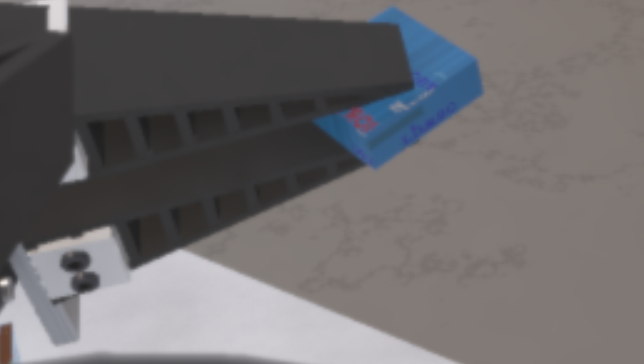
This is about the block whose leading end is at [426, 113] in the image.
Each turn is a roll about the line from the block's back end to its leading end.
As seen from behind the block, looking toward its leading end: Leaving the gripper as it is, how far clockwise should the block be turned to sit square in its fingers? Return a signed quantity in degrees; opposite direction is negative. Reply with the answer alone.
0
